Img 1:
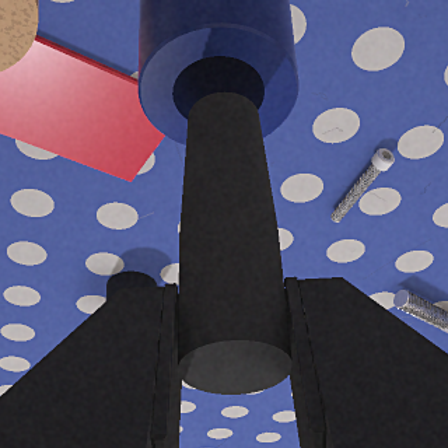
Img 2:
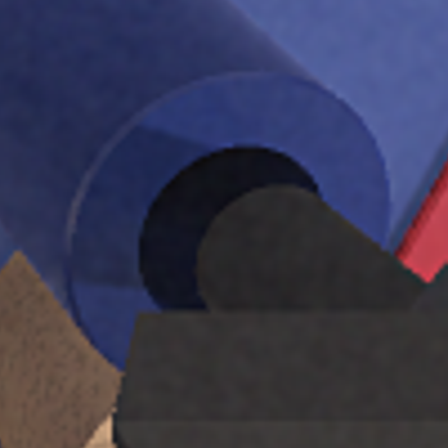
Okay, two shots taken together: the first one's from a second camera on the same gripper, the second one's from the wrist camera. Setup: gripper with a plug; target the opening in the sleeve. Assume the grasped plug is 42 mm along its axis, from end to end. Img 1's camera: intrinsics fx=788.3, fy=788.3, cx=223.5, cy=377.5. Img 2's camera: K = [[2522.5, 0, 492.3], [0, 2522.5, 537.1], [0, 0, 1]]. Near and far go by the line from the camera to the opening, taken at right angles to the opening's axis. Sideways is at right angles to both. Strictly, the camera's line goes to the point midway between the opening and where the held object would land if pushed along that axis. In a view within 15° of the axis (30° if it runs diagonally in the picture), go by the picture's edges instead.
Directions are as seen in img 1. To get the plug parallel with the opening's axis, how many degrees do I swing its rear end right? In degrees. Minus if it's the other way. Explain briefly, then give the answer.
Tip at (223, 120)
30 mm back along its center line: (231, 287)
If it were straight, that would be at (232, 286)
The difference has a component of 0.8 px left
At about 7.6 px/mm, that's 0.8 / 7.6 = 0.1 mm
Its rear end leans asin(0.1 / 30) = 0° that way
Final answer: 0
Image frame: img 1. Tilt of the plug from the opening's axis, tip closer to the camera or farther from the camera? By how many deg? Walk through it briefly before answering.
Tip at (223, 120)
30 mm back along its center line: (231, 287)
If it were straight, that would be at (232, 286)
The difference has a component of 0.4 px farther from the camera
At about 4.31 px/mm, that's 0.4 / 4.31 = 0.1 mm
Its rear end leans asin(0.1 / 30) = 0° that way
Final answer: 0°
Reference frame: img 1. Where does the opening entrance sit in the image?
(218, 94)
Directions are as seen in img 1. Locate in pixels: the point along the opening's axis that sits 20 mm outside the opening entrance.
(223, 196)
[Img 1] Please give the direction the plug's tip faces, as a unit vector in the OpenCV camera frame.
[-0.03, -0.89, 0.46]
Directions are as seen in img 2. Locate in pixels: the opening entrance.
(233, 240)
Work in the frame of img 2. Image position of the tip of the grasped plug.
(269, 258)
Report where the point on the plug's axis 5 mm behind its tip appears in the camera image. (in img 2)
(298, 289)
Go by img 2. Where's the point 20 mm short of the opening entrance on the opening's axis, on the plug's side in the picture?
(352, 370)
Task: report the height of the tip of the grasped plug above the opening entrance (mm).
4.6 mm
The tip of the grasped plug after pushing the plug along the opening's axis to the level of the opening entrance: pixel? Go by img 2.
(243, 230)
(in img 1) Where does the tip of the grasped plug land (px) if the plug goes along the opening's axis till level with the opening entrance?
(222, 97)
